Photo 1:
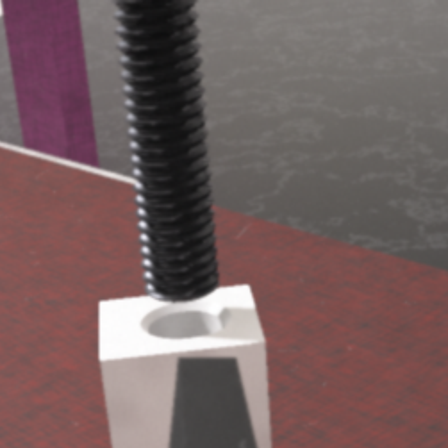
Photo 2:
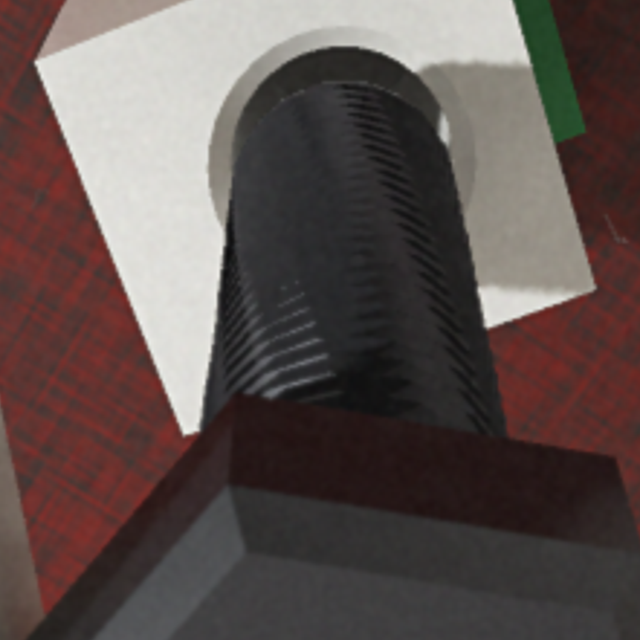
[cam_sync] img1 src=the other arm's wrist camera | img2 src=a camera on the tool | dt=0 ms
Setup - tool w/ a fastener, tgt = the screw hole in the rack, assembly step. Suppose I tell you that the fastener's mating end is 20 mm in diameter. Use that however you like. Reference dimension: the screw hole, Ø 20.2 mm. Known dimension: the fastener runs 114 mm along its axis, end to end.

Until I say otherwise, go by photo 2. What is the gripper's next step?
It's lined up and straight, so slide it straight in.
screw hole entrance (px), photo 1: (185, 319)
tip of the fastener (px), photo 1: (182, 288)
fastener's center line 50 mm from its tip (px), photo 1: (163, 91)
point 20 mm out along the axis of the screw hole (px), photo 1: (178, 247)
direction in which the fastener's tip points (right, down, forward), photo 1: [0.11, 0.86, 0.50]
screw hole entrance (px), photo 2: (341, 168)
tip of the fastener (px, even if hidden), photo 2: (342, 194)
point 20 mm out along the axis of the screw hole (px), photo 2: (343, 228)
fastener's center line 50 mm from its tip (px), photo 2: (349, 385)
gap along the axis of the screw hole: 0.0088 m
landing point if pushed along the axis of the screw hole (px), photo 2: (341, 169)
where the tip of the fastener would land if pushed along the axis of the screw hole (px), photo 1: (185, 319)
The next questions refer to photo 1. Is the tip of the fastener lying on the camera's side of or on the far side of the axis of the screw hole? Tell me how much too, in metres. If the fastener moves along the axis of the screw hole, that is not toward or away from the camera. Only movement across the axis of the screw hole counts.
camera's side, 0.0001 m
